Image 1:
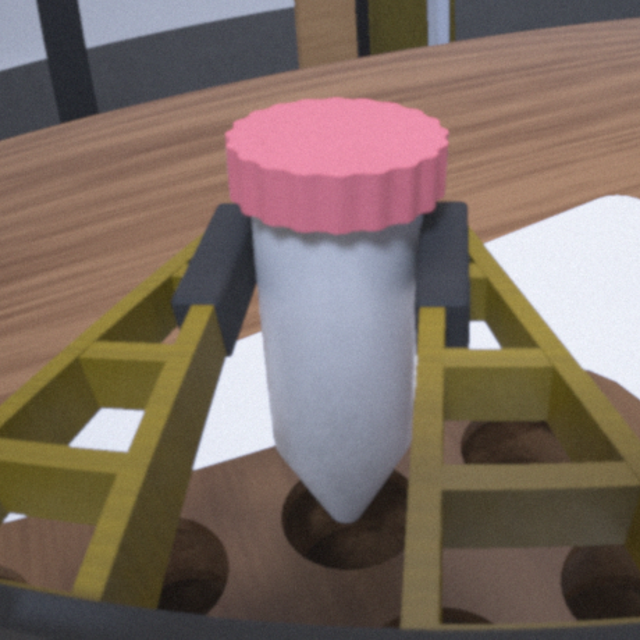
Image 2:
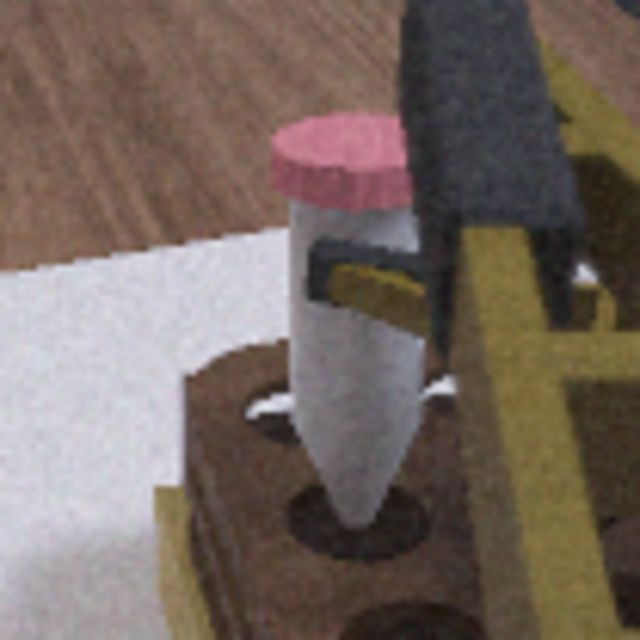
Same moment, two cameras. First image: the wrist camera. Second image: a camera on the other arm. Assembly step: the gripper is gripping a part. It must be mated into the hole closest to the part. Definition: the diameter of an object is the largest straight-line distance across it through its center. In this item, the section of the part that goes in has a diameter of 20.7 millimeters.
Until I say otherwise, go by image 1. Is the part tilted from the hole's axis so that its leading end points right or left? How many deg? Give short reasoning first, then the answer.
Leading end at (346, 510)
50 mm back along its center line: (337, 241)
If it were straight, that would be at (306, 251)
The difference has a component of 31.9 px right
At about 8.14 px/mm, that's 31.9 / 8.14 = 3.9 mm
Its top leans asin(3.9 / 50) = 4° that way, so its leading end points left
=> 4 degrees left
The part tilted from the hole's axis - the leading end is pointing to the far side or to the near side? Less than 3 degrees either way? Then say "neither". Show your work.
Leading end at (346, 510)
50 mm back along its center line: (337, 241)
If it were straight, that would be at (306, 251)
The difference has a component of 6.5 px to the far side
At about 4.22 px/mm, that's 6.5 / 4.22 = 1.5 mm
Its top leans asin(1.5 / 50) = 2° that way, so its leading end points to the near side
=> neither
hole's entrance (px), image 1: (351, 511)
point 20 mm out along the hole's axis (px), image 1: (337, 427)
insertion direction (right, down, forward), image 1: [0.00, 0.84, 0.54]
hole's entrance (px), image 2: (356, 518)
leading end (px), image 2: (356, 519)
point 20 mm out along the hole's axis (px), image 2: (361, 411)
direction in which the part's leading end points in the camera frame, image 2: [0.02, 0.95, 0.30]
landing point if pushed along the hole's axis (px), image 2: (356, 521)
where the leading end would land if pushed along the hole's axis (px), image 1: (346, 512)
